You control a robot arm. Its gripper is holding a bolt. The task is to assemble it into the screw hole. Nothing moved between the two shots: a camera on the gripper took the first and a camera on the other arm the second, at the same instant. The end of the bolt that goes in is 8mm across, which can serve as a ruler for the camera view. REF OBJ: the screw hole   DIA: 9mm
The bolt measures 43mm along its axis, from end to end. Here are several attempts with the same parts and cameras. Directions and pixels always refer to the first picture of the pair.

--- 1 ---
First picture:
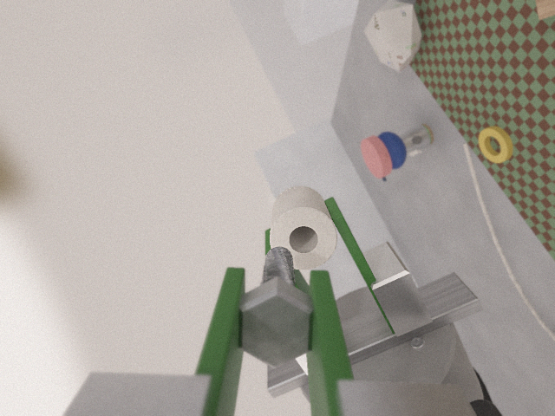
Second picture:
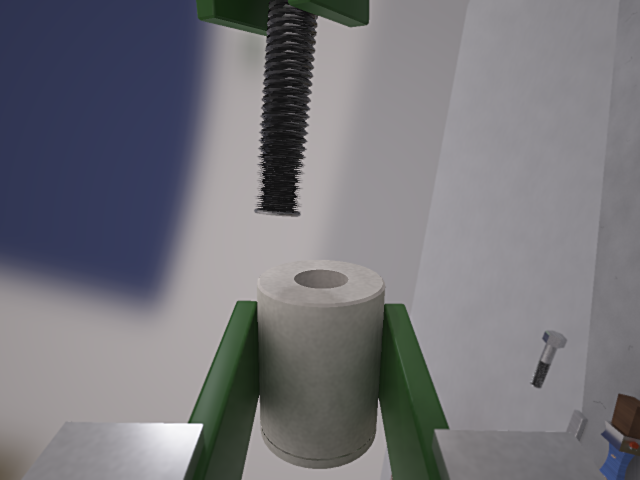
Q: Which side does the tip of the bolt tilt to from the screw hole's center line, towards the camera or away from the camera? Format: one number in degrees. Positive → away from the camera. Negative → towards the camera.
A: +9

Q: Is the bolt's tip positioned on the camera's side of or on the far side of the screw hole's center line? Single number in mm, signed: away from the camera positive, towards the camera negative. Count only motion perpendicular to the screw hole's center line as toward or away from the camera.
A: +1

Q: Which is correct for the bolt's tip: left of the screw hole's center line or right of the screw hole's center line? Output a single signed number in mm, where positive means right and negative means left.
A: -8

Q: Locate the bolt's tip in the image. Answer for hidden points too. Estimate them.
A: (279, 259)

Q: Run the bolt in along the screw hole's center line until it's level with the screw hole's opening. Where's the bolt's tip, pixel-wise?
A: (279, 245)

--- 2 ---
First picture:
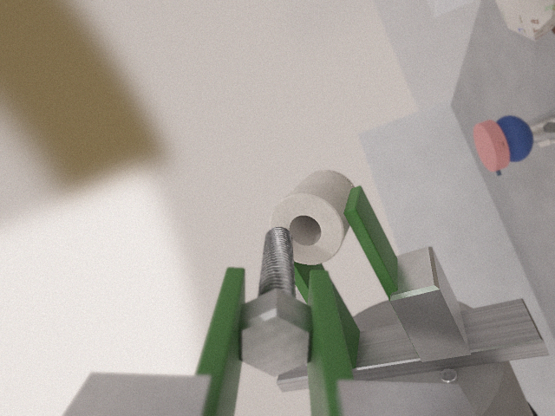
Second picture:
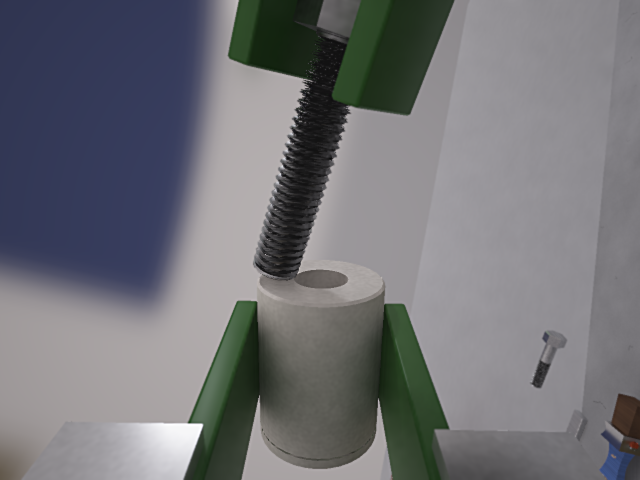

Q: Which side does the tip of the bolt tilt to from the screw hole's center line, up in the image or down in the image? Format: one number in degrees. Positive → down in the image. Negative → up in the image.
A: 0

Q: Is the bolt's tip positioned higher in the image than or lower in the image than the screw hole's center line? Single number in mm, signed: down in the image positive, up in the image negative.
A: +3

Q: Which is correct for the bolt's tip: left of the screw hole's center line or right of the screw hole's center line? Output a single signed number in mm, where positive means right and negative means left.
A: -7

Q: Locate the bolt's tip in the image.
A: (278, 238)

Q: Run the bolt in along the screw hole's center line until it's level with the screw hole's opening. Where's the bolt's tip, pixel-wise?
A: (280, 236)

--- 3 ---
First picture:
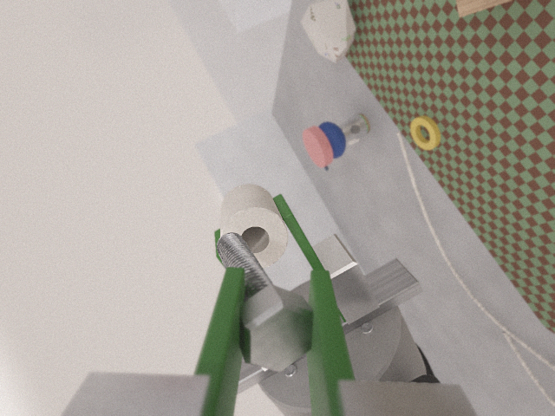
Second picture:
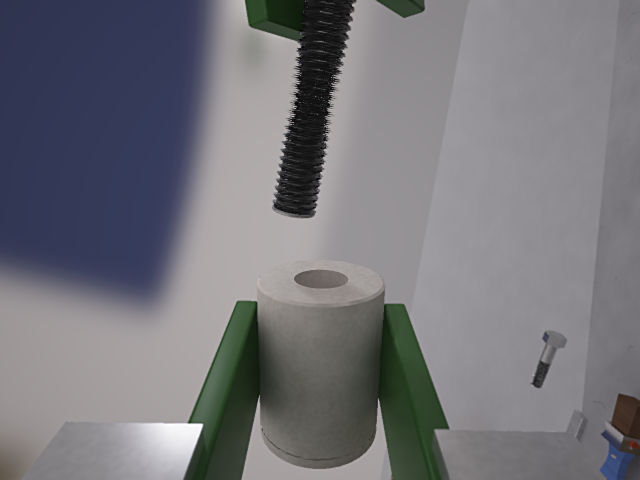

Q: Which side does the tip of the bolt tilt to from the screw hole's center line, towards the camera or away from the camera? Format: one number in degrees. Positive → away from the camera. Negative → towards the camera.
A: 0

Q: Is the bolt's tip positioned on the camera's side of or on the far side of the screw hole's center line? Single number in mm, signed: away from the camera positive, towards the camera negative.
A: -4

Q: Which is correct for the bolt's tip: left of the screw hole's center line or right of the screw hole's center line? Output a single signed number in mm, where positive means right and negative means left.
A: -7

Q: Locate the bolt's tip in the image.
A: (230, 245)

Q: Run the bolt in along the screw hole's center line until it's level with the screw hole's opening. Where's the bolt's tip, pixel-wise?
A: (229, 231)

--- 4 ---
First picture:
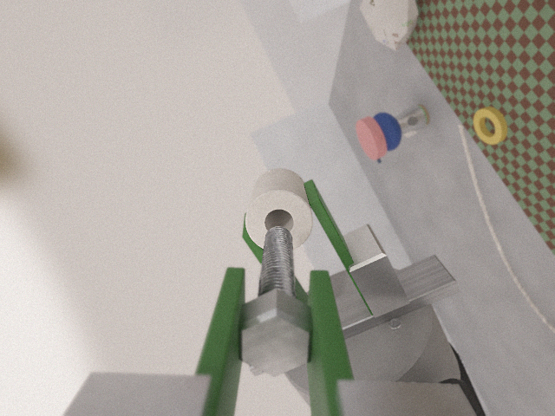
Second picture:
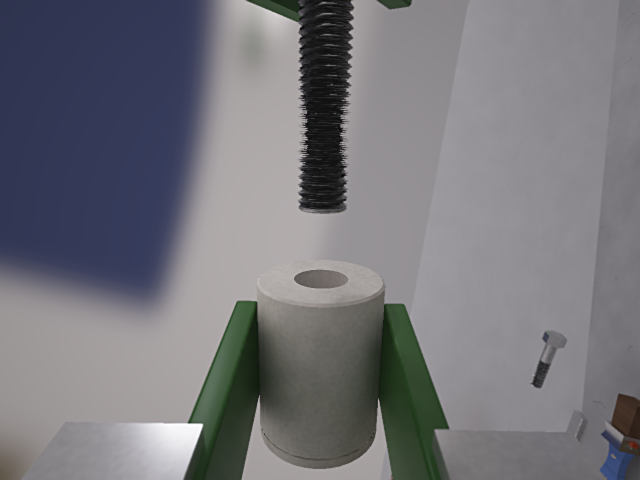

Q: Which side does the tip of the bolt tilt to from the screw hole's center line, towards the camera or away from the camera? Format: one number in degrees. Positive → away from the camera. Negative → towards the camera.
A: 0

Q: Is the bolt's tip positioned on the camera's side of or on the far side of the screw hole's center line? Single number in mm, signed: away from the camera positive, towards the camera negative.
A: 0

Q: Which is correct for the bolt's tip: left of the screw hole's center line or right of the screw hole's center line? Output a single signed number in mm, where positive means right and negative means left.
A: 0

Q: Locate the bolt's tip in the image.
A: (278, 238)

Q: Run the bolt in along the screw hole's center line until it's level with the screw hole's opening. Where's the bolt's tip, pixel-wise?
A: (279, 222)

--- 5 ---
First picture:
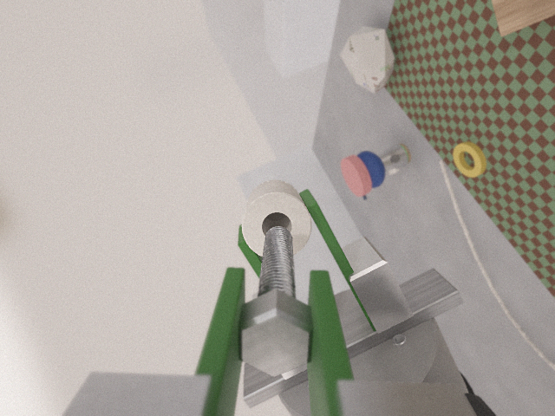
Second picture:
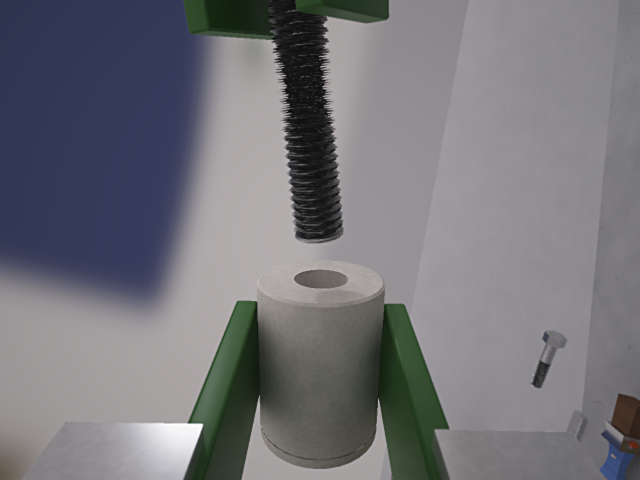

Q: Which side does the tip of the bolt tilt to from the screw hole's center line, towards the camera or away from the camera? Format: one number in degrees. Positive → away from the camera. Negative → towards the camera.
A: -8

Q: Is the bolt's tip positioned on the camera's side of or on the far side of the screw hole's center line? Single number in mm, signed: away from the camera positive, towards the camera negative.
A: +1

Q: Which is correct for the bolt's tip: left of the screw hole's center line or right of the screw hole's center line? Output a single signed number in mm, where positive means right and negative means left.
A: 0

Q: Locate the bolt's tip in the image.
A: (278, 238)

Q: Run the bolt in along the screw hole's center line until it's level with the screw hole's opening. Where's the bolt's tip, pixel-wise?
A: (277, 231)

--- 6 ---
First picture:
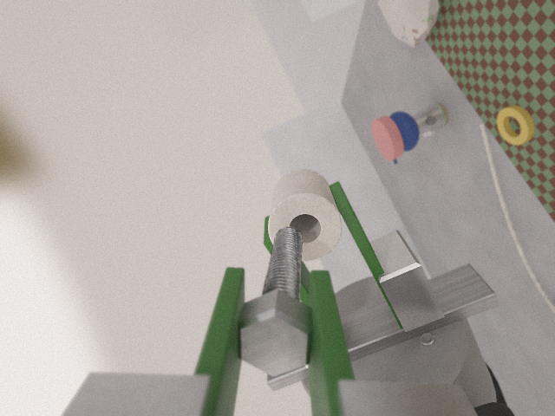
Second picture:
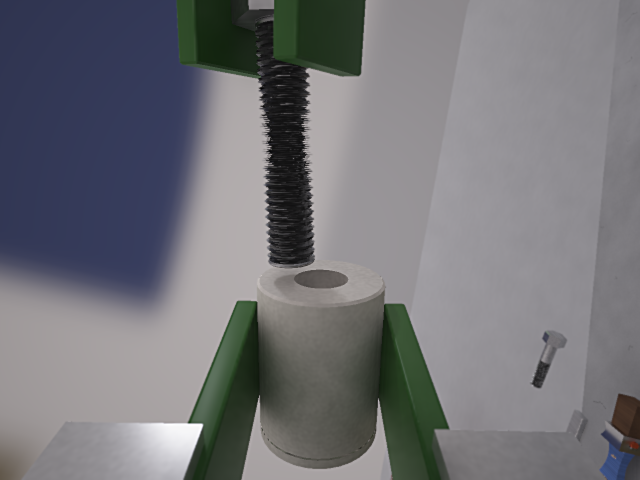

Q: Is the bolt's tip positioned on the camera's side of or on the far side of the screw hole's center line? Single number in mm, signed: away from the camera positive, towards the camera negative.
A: +2

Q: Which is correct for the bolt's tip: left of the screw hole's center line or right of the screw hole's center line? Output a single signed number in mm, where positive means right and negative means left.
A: -5

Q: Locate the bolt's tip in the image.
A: (288, 238)

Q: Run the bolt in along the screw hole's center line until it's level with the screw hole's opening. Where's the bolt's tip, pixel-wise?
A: (288, 234)
